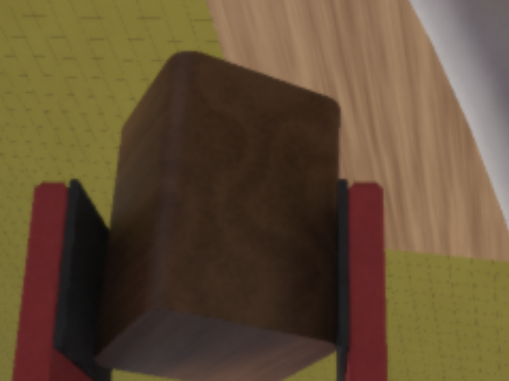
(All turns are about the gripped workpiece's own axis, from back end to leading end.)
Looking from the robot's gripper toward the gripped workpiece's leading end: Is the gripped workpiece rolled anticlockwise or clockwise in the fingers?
Clockwise

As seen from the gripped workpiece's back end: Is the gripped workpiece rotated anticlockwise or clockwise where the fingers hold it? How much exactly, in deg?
Clockwise, 30°

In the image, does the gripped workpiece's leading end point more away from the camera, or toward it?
Away
